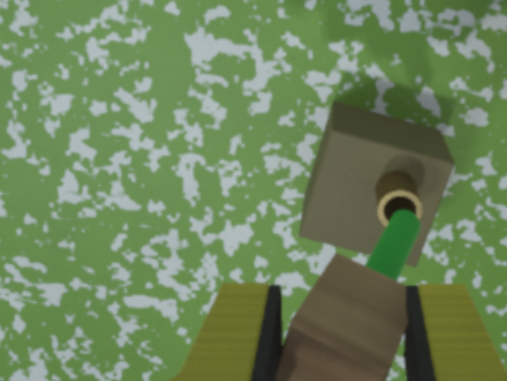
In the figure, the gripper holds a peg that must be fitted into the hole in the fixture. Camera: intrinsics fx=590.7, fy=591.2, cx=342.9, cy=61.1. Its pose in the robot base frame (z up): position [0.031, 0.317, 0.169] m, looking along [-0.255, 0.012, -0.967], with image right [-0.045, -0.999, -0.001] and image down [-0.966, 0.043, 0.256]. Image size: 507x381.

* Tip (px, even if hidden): (406, 221)
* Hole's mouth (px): (399, 210)
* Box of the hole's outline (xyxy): [383, 195, 416, 225]
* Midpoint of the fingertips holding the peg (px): (343, 320)
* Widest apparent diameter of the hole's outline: 33 px
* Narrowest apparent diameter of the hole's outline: 30 px
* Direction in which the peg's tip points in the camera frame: [0.33, -0.23, 0.91]
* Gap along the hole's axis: 12.8 mm
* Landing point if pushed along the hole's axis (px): (401, 194)
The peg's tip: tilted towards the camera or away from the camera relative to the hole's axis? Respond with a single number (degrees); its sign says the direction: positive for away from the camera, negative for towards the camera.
4.8
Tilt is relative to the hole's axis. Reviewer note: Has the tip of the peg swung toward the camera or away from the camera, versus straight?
The tip has swung 4.8° away from the camera.
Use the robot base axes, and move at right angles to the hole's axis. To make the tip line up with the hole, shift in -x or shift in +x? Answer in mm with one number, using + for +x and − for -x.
-4.4
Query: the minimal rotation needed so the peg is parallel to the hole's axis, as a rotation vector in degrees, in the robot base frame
[19, -2, 0]
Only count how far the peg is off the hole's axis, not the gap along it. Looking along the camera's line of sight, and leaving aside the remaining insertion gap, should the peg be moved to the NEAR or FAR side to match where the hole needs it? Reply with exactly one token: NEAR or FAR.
FAR
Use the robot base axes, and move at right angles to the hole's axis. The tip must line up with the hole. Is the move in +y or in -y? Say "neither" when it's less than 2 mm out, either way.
neither
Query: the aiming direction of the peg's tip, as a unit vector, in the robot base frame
[-0.03, -0.33, -0.94]
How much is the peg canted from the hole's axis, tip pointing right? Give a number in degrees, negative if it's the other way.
19.0
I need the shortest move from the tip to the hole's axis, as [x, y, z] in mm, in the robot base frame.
[-4.4, 0.4, 0.0]
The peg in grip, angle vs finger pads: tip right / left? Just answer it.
Right
